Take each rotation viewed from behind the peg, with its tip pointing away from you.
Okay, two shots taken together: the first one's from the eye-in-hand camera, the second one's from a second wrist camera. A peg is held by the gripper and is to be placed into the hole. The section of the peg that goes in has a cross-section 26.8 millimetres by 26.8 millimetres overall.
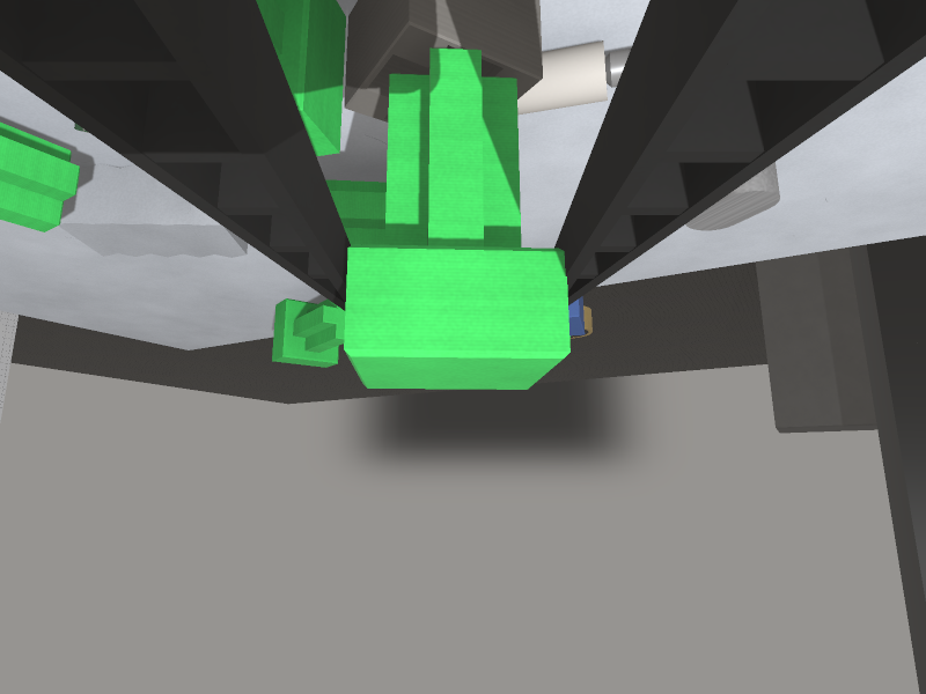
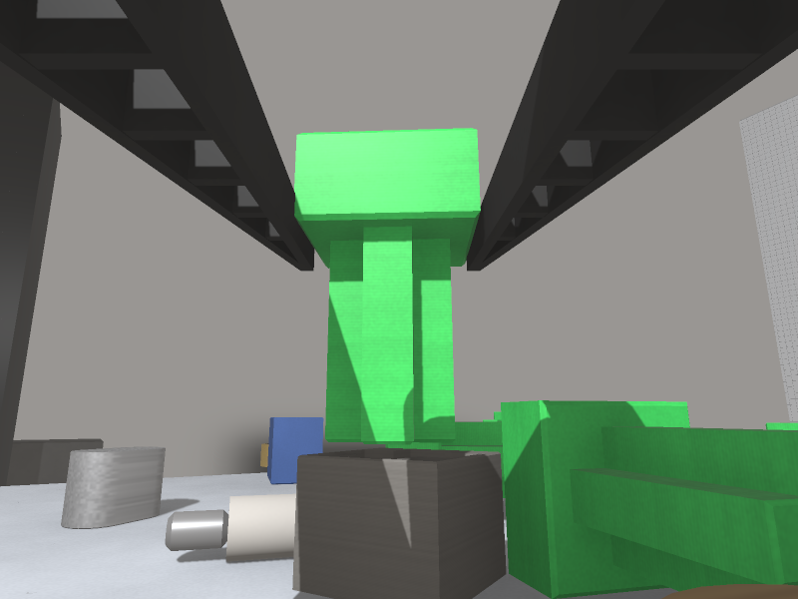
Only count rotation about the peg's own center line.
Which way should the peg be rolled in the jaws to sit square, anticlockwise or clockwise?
anticlockwise
